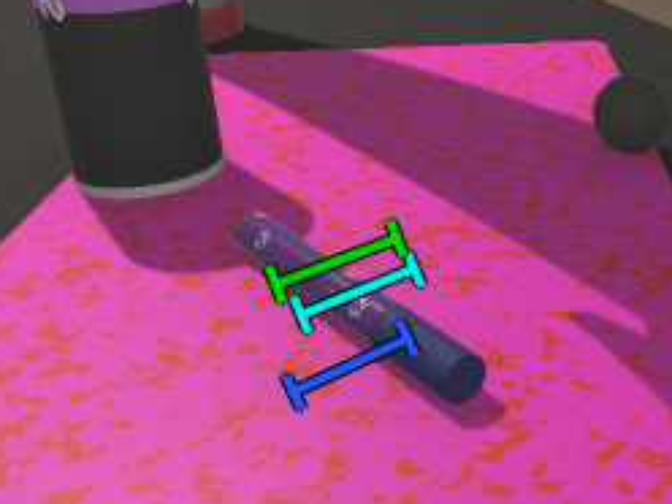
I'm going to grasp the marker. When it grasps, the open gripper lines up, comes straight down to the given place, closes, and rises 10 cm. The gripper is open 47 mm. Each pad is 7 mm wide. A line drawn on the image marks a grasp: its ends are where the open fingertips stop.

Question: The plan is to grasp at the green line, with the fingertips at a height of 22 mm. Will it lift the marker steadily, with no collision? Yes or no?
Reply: No
